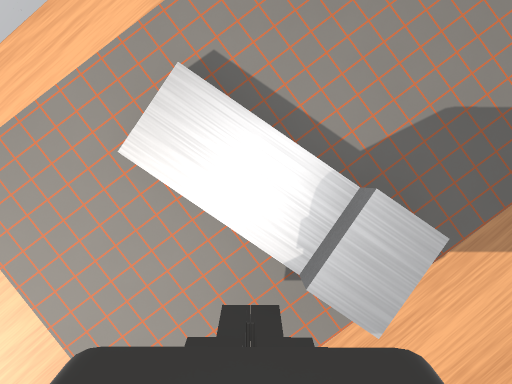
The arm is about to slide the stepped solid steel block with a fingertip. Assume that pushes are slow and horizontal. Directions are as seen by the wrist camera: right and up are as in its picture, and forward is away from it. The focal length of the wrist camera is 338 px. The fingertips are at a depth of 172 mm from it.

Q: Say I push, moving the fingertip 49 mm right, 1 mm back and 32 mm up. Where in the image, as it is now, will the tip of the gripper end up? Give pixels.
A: [346, 255]

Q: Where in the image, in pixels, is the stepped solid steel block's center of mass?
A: [298, 210]

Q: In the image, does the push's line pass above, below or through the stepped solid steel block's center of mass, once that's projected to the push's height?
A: Below it

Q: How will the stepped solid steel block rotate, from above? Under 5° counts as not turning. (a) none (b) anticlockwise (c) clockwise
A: b
